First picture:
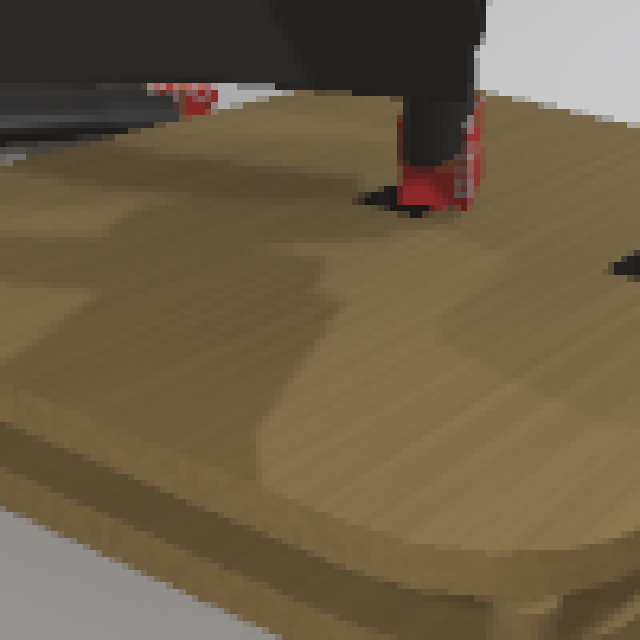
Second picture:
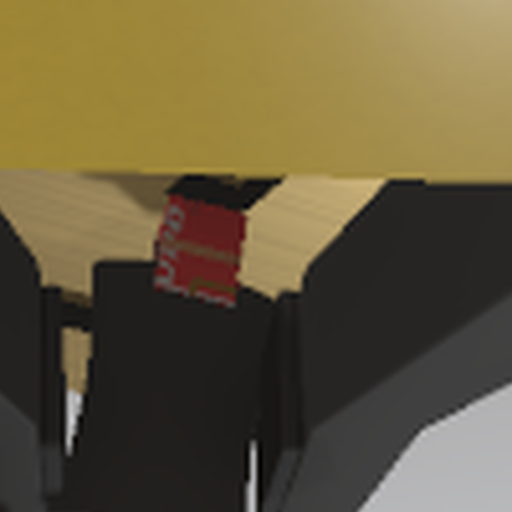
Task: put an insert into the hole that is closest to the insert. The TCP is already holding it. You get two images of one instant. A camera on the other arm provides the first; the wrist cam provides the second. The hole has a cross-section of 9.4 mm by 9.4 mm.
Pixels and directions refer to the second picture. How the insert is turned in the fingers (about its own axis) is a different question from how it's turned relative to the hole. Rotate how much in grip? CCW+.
+8.8°
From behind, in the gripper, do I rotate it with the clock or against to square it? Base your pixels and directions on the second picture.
against
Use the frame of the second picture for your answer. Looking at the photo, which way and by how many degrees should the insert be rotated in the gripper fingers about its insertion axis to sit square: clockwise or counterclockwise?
counterclockwise, 8.8°
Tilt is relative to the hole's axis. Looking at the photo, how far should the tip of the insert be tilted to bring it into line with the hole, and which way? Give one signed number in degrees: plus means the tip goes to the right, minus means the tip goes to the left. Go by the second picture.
-8.8°
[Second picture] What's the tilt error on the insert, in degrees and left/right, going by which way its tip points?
8.8° right
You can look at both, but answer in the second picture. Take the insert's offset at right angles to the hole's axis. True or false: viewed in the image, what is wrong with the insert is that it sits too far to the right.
False
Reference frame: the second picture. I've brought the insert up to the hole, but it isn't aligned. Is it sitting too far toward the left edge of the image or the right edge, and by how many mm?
The left edge, 2.6 mm
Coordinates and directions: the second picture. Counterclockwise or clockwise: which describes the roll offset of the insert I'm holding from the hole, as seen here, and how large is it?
Counterclockwise, 19.0°.
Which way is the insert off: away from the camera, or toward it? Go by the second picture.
away
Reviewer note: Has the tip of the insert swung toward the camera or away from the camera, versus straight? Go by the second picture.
The tip has swung 5.6° away from the camera.
